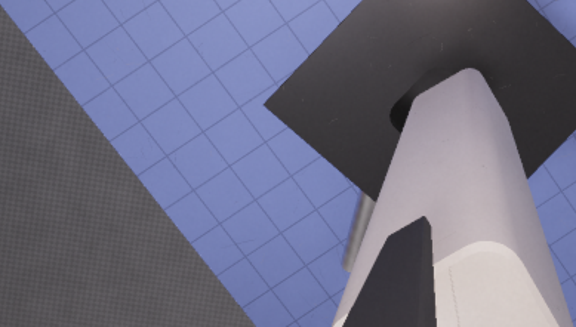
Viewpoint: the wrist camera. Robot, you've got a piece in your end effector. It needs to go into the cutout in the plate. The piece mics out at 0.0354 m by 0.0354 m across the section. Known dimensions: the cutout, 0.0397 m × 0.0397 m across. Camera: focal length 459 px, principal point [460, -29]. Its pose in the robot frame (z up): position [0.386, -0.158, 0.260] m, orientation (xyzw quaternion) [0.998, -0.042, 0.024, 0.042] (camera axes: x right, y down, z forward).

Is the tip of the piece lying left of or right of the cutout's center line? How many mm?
Right, 10.6 mm
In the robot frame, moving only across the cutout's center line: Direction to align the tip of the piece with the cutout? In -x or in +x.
-x
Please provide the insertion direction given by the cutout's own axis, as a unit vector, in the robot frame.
[0.00, 0.00, -1.00]
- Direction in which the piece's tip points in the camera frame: [0.00, 0.00, 1.00]
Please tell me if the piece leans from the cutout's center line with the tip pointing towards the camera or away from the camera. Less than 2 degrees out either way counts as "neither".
Away
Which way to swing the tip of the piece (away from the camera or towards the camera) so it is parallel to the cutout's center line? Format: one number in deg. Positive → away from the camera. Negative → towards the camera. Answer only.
-5
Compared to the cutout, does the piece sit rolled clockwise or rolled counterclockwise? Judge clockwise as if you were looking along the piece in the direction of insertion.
Clockwise
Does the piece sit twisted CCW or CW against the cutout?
It sits twisted 16° CW.
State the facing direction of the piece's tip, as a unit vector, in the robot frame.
[0.04, -0.09, -1.00]
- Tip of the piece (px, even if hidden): [460, 115]
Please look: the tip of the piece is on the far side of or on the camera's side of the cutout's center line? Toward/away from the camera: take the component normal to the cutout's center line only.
Camera's side
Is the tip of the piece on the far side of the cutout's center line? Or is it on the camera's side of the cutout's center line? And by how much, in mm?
Camera's side, 8.8 mm
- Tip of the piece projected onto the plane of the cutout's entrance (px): [457, 96]
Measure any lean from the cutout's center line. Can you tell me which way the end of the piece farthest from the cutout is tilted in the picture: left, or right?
Left
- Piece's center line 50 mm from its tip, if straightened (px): [467, 173]
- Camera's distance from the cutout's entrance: 24.3 cm
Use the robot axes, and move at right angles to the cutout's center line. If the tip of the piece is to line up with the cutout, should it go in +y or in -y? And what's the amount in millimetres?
-y, 8.6 mm
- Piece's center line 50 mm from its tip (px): [460, 161]
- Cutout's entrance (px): [438, 114]
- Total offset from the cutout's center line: 13.7 mm
